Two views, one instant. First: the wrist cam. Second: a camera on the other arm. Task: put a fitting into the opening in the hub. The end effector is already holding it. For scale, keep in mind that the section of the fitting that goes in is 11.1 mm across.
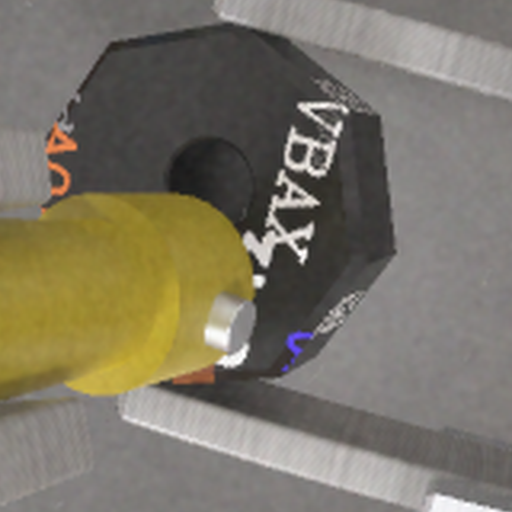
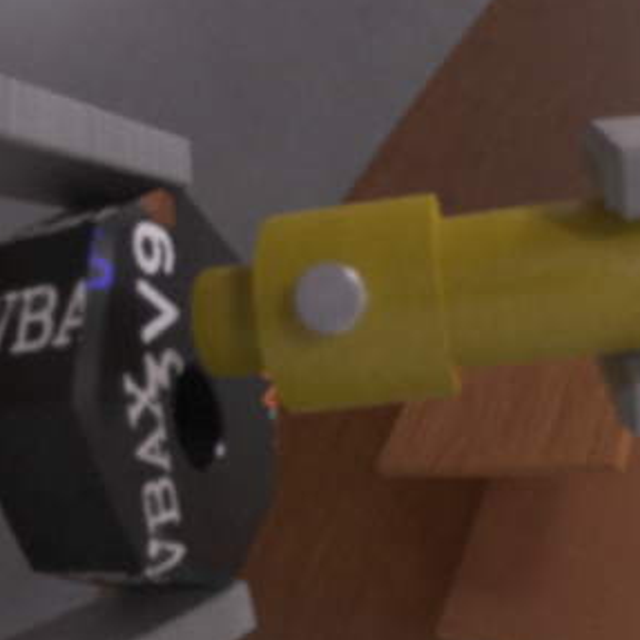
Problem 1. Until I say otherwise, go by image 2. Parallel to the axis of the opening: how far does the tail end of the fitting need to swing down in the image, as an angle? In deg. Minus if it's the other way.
-1
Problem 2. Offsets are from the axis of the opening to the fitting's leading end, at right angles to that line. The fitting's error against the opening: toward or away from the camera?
Toward
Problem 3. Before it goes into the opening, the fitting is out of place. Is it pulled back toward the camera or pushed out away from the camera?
Pulled back
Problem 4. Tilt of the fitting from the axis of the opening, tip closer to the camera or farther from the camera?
Closer
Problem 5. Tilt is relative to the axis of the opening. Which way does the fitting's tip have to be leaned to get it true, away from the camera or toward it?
Away
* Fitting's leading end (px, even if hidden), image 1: [208, 278]
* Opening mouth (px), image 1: [207, 186]
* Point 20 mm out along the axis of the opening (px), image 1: [131, 193]
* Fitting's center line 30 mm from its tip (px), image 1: [60, 299]
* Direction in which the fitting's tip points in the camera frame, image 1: [0.21, 0.03, 0.98]
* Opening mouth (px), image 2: [200, 417]
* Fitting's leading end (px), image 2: [211, 323]
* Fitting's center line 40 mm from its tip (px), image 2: [604, 274]
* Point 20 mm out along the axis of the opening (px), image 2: [372, 396]
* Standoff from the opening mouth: 5.3 mm
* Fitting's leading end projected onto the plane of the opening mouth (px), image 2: [167, 330]
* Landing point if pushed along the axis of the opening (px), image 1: [225, 273]
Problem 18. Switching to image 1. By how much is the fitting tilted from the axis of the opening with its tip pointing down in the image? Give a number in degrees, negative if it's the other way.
3
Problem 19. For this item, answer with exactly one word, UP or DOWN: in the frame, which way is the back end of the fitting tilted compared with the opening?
UP
